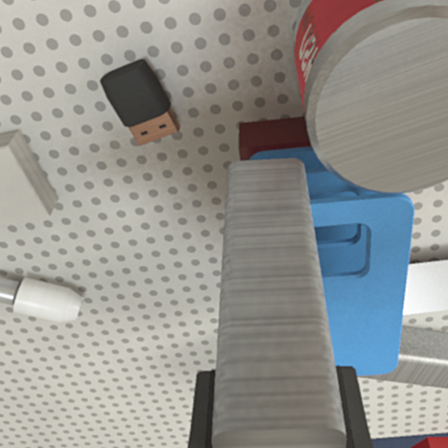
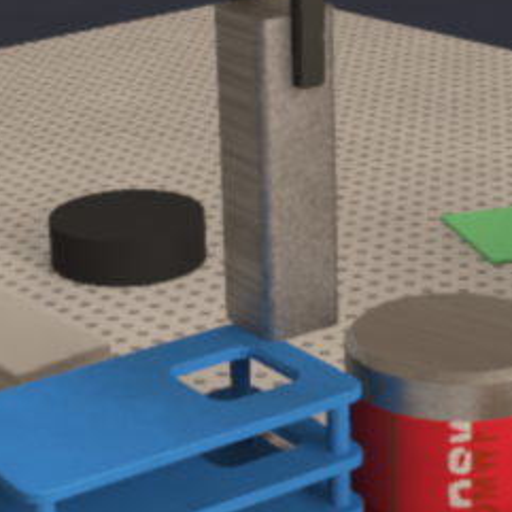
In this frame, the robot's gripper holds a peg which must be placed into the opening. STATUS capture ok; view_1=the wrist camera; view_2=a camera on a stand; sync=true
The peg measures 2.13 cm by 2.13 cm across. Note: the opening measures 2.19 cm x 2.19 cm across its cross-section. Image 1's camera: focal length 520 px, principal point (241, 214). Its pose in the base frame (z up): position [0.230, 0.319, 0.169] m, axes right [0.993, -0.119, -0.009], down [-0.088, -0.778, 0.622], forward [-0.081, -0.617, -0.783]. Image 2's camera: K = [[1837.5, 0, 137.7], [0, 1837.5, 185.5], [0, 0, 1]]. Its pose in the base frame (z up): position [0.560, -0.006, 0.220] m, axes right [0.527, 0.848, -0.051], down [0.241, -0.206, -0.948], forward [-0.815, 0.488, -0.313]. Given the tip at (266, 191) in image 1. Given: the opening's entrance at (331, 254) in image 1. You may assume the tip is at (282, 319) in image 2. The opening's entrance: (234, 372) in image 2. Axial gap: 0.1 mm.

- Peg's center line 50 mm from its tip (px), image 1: (273, 333)
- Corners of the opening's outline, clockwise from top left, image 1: (294, 230), (368, 224), (366, 276), (298, 281)
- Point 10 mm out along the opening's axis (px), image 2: (232, 331)
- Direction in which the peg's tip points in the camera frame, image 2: [0.05, 0.95, 0.31]
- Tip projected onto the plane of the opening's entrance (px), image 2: (282, 320)
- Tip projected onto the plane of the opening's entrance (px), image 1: (266, 191)
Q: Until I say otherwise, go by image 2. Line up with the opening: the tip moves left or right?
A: Left
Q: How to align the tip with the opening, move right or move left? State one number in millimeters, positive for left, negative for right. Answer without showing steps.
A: 11
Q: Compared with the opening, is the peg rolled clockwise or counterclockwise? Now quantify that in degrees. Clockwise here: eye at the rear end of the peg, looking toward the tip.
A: Clockwise, 3°
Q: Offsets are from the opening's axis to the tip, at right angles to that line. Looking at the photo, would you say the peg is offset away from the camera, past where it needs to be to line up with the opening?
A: Yes
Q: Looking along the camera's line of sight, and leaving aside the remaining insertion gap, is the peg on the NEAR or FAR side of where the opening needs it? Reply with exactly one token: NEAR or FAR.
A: FAR
